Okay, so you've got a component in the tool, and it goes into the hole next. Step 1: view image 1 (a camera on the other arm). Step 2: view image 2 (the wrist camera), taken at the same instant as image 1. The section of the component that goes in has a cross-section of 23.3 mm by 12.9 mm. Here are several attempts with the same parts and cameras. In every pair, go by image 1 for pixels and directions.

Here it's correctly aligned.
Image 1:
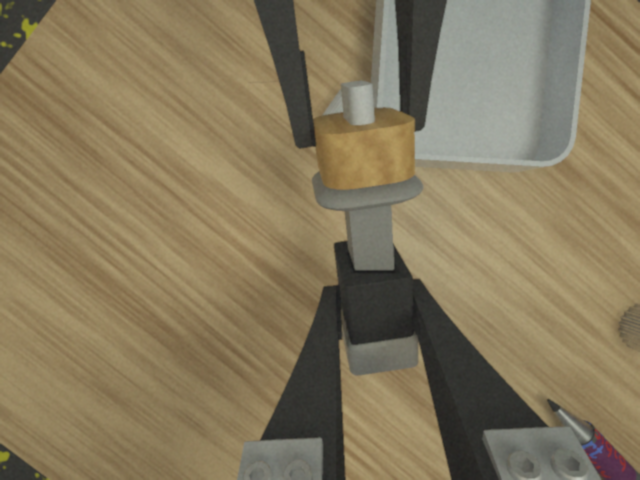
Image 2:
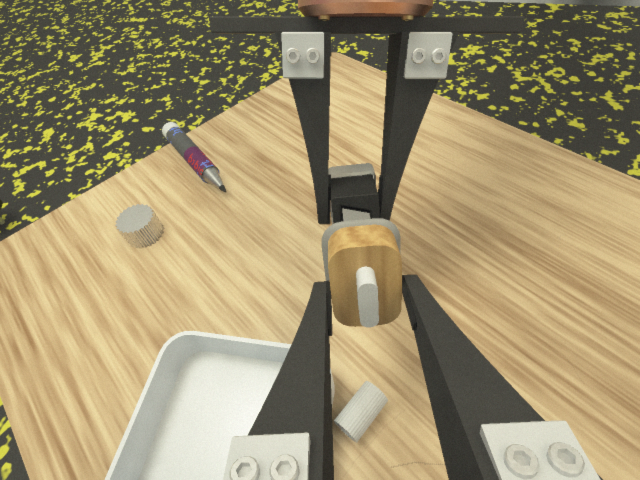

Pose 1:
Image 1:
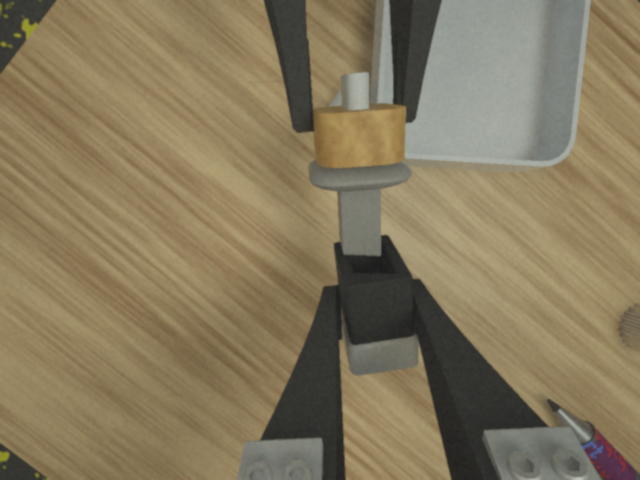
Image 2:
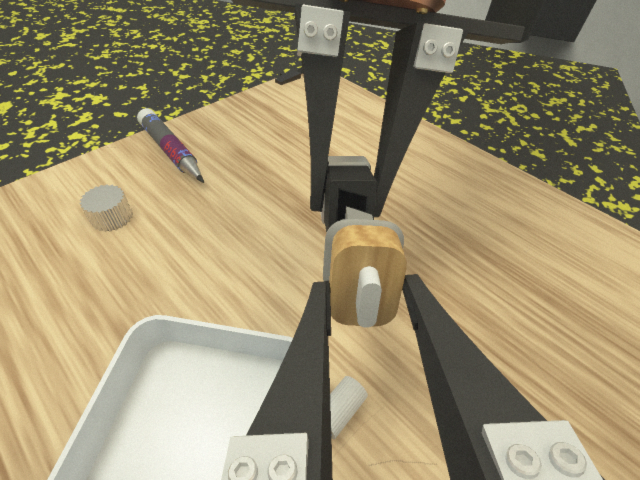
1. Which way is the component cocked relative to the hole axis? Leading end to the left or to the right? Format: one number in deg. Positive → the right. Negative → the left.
-3
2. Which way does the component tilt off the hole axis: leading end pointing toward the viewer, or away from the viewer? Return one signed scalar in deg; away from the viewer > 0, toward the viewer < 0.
-4
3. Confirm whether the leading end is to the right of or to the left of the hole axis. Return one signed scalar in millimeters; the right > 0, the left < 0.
-3.6
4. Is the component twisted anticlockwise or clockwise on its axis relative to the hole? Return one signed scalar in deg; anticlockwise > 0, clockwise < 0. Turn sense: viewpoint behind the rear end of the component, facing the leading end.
-1
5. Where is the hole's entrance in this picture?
(368, 257)
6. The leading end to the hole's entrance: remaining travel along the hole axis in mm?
2.5 mm

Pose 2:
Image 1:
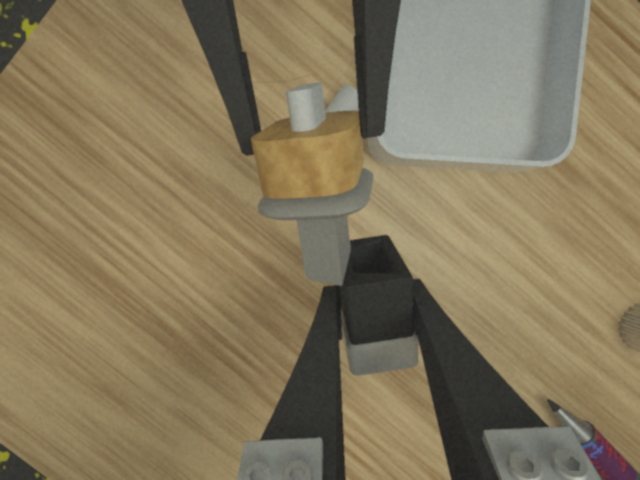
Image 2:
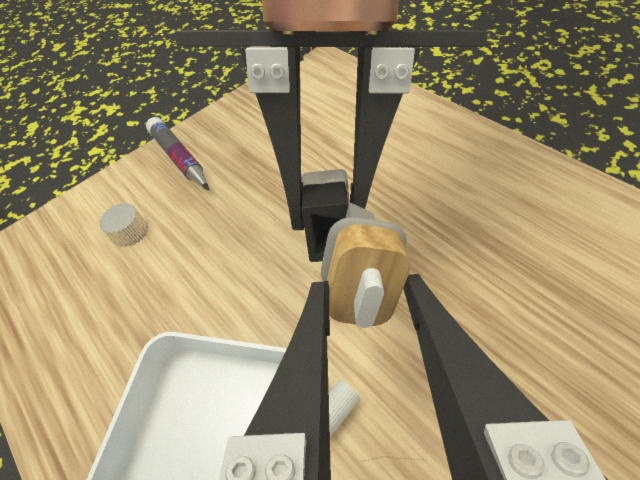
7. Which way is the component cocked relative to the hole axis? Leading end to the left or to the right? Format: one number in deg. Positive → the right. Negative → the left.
0
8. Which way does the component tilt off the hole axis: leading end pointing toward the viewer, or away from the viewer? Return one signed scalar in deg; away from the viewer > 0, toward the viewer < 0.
0
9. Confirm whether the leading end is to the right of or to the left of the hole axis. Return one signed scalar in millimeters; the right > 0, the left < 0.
-14.6
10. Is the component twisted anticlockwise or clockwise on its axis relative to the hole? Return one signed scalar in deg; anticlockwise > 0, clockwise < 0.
-15
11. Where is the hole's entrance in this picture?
(368, 257)
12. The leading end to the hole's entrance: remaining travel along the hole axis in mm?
1.8 mm

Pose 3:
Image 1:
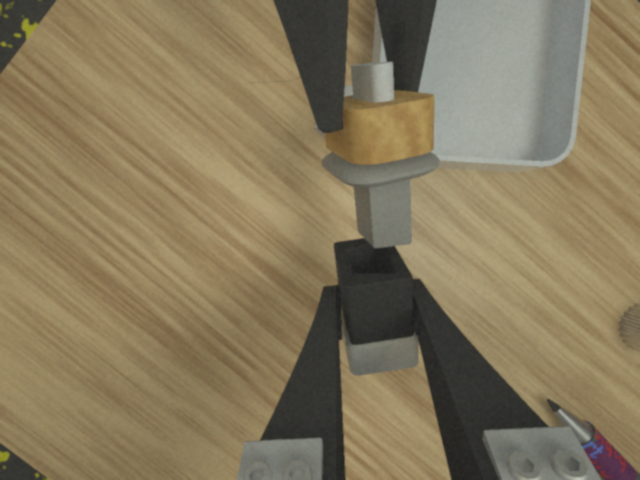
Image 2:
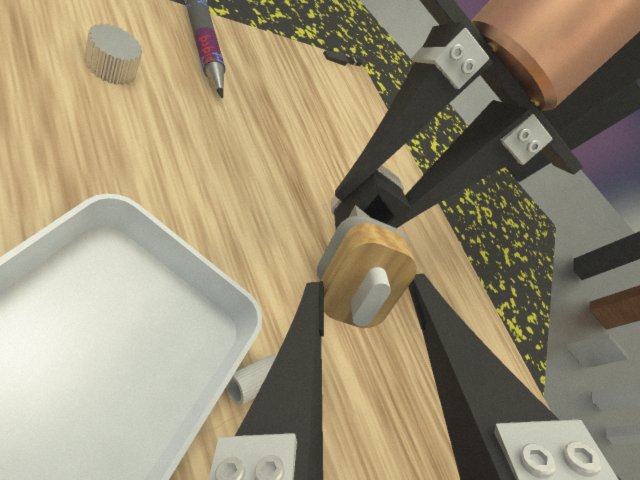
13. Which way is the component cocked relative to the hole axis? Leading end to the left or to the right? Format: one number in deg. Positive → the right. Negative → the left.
0
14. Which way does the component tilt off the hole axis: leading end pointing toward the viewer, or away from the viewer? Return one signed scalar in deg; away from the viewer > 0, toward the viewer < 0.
0
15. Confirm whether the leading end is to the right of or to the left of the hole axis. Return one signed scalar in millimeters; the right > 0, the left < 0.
5.1
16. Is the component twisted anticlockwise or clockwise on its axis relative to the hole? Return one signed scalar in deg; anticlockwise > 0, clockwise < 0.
12
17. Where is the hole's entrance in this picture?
(368, 257)
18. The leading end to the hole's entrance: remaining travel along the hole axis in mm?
4.6 mm

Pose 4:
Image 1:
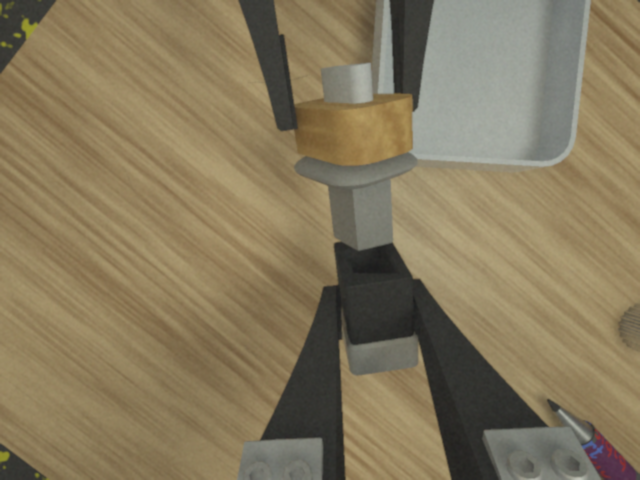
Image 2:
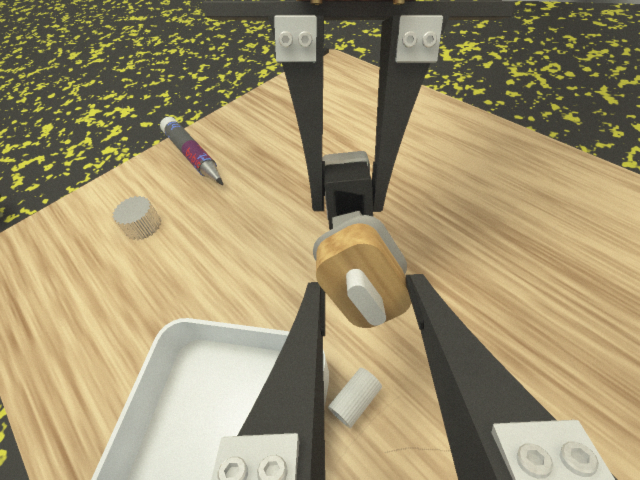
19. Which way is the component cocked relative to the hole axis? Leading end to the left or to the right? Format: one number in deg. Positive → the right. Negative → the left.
0
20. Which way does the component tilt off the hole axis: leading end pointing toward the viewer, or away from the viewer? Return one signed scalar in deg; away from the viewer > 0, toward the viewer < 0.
0
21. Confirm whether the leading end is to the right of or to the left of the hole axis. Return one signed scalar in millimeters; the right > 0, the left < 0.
-2.9
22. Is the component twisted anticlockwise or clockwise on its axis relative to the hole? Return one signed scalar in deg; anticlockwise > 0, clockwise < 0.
27
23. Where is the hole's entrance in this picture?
(368, 257)
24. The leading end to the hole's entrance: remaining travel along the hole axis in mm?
5.2 mm

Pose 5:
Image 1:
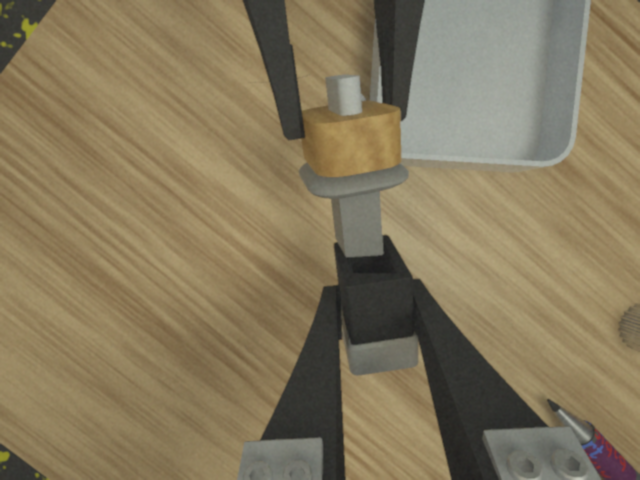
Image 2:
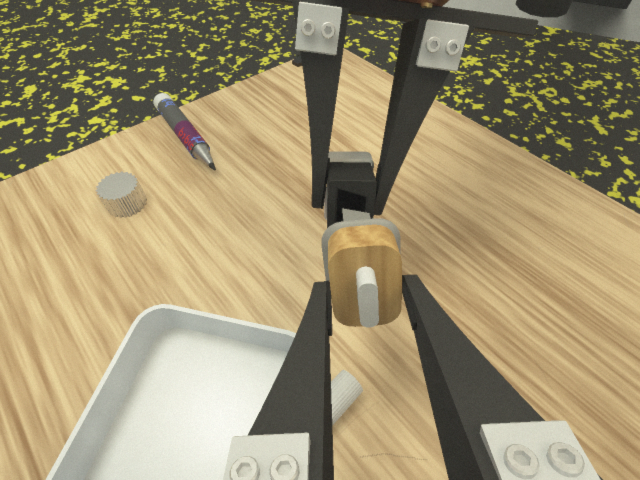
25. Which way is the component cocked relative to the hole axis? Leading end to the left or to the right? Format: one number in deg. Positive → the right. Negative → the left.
0
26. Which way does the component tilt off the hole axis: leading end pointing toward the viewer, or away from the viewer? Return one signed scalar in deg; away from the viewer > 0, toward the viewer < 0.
0
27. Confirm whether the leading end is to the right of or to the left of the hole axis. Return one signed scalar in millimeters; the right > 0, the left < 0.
-4.1
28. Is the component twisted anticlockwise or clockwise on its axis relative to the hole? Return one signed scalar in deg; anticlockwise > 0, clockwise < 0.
7
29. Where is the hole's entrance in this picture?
(368, 257)
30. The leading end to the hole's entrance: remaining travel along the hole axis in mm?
2.3 mm
